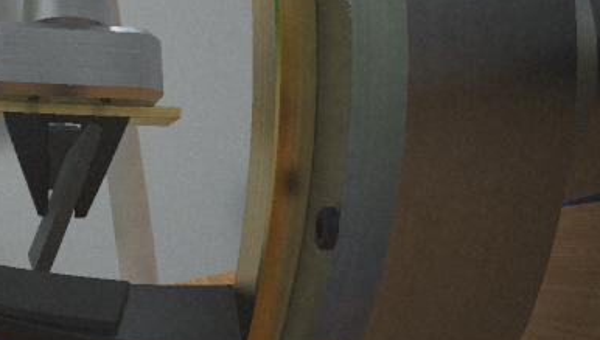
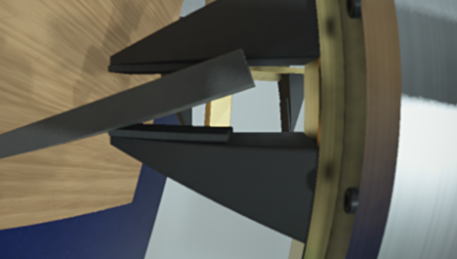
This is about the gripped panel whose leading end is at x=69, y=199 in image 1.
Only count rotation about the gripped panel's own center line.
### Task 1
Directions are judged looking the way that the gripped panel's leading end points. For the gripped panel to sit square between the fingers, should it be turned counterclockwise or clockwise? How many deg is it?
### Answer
18° clockwise
